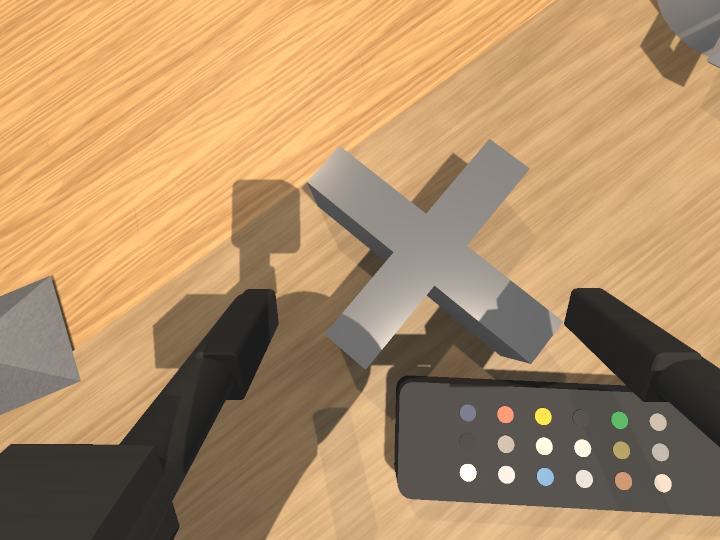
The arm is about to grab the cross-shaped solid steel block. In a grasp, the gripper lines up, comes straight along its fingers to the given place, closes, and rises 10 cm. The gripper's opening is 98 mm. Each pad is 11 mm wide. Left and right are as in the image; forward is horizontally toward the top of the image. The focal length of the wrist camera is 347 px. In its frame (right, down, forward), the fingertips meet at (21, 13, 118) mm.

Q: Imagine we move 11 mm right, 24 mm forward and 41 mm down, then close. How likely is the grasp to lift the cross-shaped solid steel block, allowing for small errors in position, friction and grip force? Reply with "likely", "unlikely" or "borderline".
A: borderline
